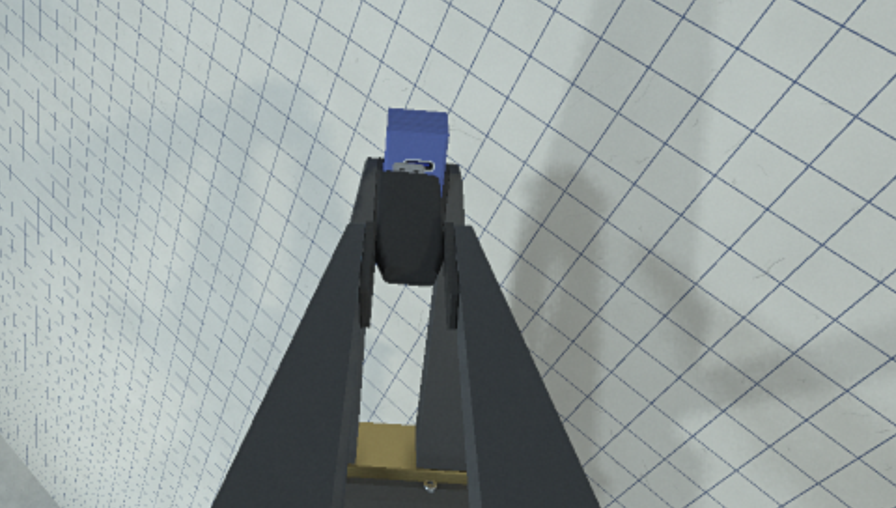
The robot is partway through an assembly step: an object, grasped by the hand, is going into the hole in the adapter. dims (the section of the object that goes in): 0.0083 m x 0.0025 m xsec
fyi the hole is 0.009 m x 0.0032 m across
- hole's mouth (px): (418, 165)
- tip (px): (408, 166)
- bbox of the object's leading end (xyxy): [393, 161, 424, 171]
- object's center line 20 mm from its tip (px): (409, 217)
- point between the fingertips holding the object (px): (409, 238)
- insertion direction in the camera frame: [0.02, -0.53, 0.85]
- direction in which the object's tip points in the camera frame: [0.00, -0.62, 0.78]
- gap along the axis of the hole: 20.4 mm
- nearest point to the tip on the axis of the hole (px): (419, 203)
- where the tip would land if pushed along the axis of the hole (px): (409, 130)
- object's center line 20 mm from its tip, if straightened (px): (408, 209)
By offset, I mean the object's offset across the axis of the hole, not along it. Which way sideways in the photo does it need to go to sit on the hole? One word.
right
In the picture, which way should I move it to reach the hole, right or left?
right
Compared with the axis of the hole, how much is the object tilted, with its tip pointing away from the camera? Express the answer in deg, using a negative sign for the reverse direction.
-6
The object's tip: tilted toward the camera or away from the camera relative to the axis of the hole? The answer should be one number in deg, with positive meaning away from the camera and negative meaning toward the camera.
-6
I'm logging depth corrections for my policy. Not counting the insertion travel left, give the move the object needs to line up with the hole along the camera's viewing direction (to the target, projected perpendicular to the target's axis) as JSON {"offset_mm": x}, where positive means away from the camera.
{"offset_mm": 11.8}
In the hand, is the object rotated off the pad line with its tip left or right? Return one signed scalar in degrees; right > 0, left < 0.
-1
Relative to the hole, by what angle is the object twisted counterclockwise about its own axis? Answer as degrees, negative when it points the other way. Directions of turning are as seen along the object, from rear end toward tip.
-3
